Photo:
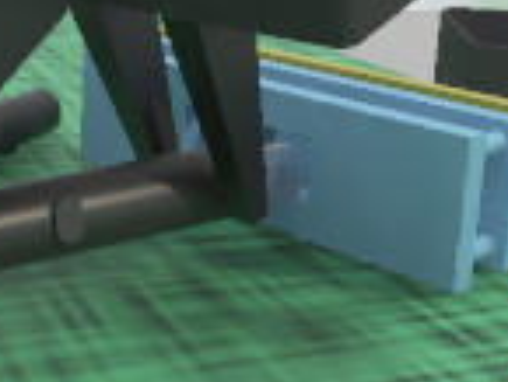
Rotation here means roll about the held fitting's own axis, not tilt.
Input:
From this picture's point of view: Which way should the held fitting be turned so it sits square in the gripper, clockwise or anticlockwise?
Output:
Clockwise
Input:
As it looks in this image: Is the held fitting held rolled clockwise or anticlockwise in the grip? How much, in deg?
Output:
Anticlockwise, 15°
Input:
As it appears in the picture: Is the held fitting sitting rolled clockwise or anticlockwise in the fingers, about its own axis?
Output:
Anticlockwise
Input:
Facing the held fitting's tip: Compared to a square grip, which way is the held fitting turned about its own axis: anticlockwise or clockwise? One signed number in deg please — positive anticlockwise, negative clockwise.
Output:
-15
